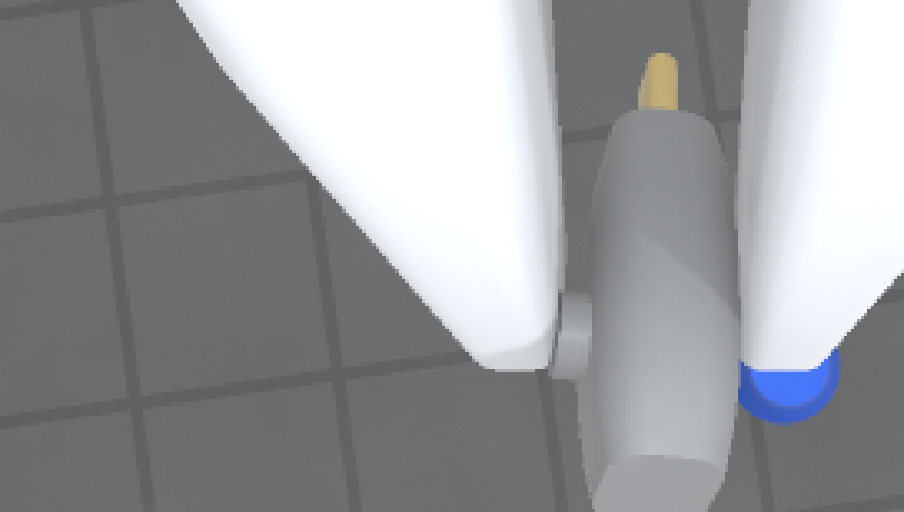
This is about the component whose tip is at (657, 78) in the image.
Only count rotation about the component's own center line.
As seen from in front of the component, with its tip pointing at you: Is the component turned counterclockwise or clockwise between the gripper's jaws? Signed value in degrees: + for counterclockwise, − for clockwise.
11

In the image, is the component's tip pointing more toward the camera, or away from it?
Away

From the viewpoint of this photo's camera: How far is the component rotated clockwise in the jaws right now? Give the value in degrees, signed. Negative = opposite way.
11

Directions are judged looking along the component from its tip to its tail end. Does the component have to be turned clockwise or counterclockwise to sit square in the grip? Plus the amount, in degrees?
Clockwise, 11 degrees
